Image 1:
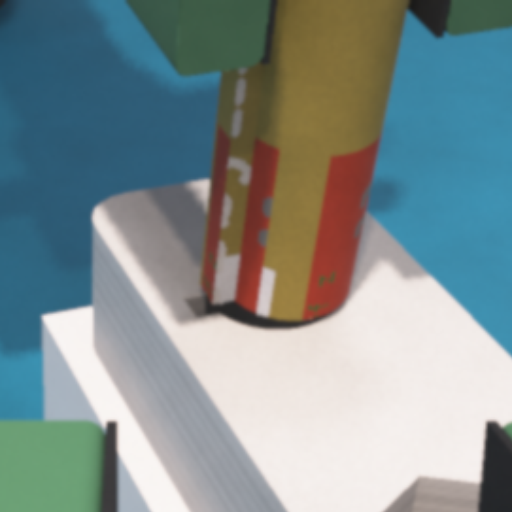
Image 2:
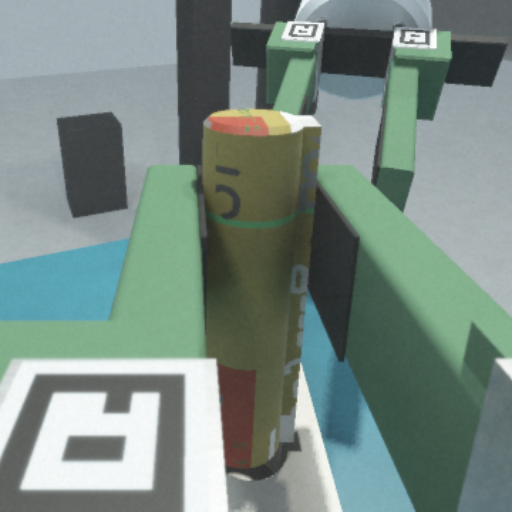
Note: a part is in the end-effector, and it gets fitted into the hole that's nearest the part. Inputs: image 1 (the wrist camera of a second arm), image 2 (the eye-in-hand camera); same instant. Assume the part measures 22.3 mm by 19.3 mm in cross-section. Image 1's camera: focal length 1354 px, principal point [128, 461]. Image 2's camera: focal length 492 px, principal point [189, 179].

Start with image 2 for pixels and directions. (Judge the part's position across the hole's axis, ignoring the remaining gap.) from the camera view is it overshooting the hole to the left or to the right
to the left

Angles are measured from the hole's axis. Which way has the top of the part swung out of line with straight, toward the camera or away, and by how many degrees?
Away from the camera, 6°

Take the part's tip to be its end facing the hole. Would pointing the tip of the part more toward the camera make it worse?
Yes
